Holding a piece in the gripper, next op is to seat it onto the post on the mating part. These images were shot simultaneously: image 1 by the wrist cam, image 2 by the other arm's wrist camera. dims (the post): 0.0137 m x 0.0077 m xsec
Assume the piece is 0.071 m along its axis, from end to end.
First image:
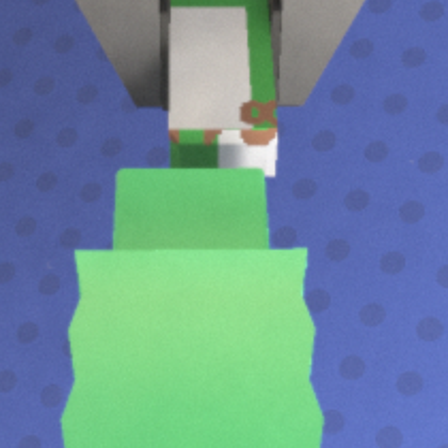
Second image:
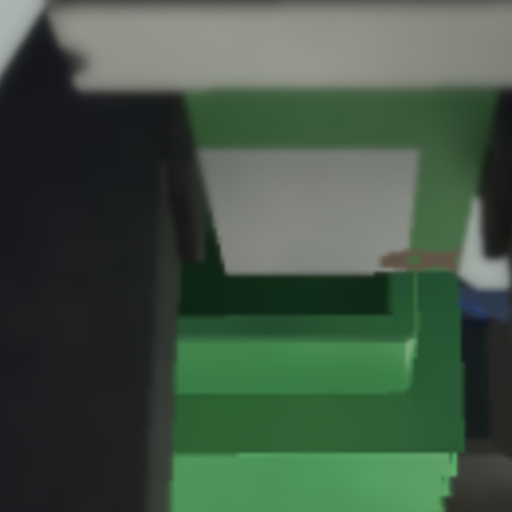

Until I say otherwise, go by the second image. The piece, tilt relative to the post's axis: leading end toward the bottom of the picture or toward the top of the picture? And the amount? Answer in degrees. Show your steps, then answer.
Leading end at (277,247)
50 mm back along its center line: (295,385)
If it were straight, that would be at (294,383)
The difference has a component of 2.3 px toward the bottom of the picture
At about 12.33 px/mm, that's 2.3 / 12.33 = 0.2 mm
Its rear end leans asin(0.2 / 50) = 0° that way
Answer: 0°

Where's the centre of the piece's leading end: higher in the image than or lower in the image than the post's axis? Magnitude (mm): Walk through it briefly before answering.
Leading end at (277,247), post at (342,213)
Gap along the axis ≈ 8.6 mm
Pushed straight on, it lands at (273,215)
Its miss has a component of 1.8 px toward the bottom of the picture
Scale that way ≈ 16.67 px/mm
Offset = 1.8 / 16.67 = 0.1 mm
Answer: Lower, 0.1 mm

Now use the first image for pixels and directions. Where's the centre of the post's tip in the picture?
(223,159)

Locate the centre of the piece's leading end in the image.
(190,204)

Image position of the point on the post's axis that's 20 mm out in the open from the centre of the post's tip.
(226,270)

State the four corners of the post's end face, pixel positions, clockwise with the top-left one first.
(179,144), (267,143), (265,174), (180,175)

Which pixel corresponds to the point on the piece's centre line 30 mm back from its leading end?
(191,390)

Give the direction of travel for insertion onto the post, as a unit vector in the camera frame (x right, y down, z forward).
[0.00, -0.78, 0.62]

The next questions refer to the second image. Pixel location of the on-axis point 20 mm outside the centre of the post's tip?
(343,284)

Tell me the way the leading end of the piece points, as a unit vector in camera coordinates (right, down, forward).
[-0.02, -0.45, -0.89]

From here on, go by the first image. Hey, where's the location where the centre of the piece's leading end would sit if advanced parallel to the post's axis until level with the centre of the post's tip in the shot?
(190,159)

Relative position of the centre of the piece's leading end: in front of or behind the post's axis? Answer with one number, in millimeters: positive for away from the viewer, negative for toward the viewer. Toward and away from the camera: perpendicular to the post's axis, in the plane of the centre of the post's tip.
-0.2
